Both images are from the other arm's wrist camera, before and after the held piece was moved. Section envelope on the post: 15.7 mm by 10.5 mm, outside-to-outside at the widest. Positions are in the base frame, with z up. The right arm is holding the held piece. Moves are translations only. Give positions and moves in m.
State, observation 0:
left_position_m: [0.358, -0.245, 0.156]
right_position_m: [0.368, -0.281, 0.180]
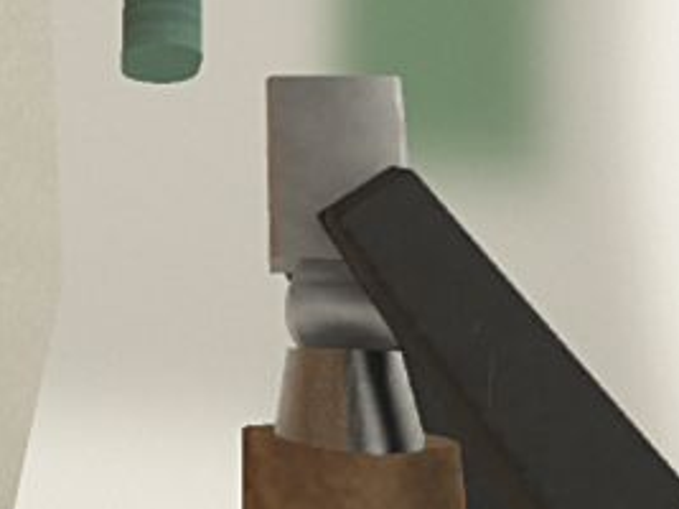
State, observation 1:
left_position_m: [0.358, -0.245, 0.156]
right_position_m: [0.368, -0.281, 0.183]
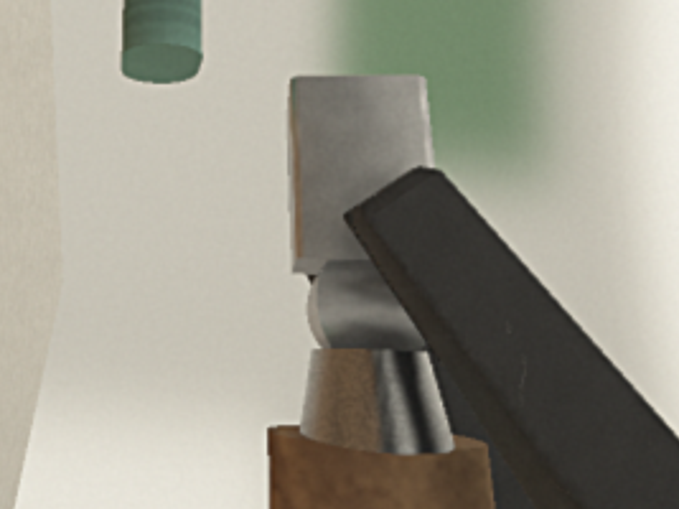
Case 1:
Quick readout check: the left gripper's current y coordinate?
-0.245 m
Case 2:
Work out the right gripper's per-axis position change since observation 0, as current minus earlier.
[0.000, 0.000, 0.003]
